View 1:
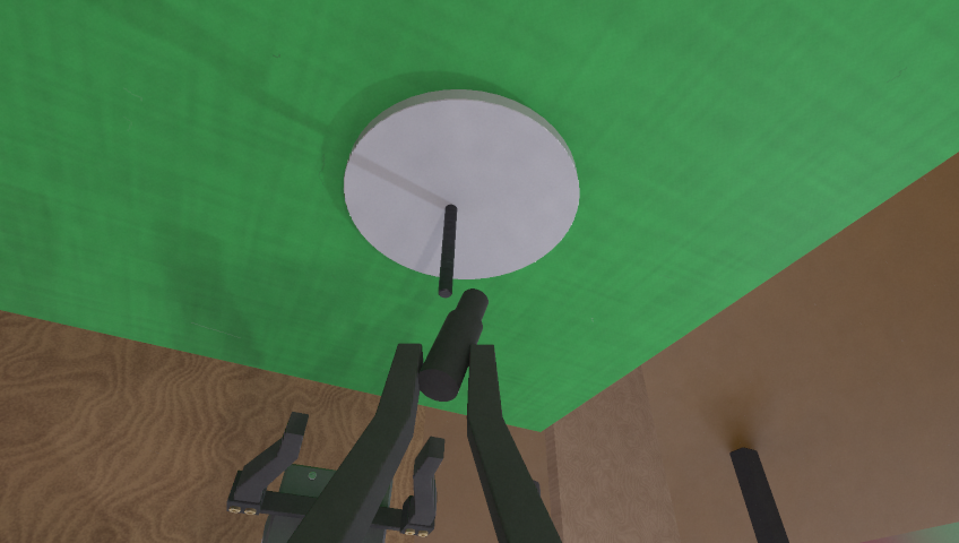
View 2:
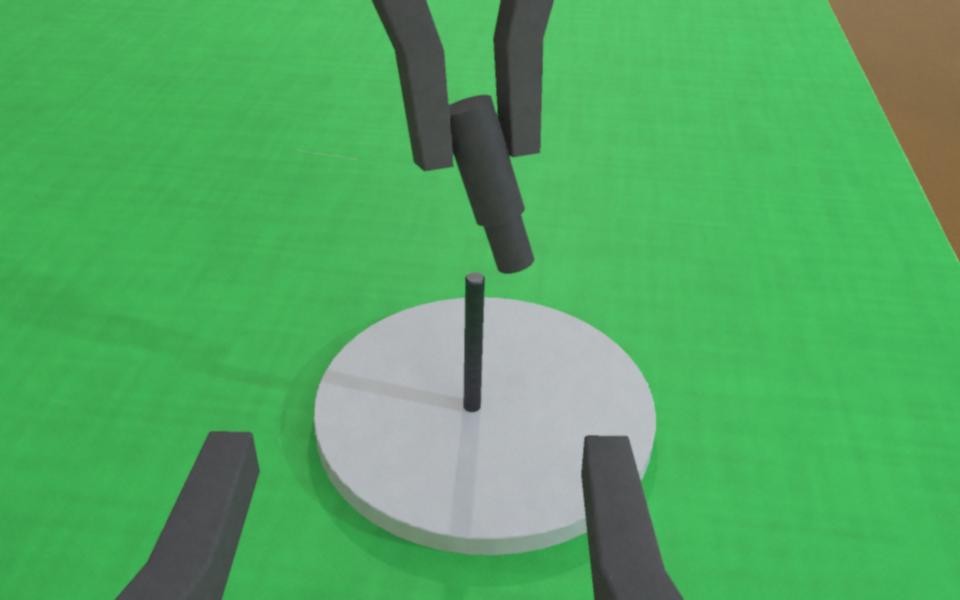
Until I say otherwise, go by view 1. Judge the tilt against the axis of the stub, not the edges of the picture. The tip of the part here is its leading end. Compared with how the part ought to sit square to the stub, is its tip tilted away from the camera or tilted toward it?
Away from the camera
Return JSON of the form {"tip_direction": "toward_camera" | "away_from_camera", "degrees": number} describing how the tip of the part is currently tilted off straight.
{"tip_direction": "away_from_camera", "degrees": 16}
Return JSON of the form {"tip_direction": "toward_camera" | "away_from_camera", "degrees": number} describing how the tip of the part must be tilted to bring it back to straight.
{"tip_direction": "toward_camera", "degrees": 16}
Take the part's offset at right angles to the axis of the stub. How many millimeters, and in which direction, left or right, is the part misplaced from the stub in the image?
11.1 mm, right
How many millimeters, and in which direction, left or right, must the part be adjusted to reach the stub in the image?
11.1 mm, left
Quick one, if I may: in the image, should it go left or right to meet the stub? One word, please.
left
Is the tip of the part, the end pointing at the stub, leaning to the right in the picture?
Yes
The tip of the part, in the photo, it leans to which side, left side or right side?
right
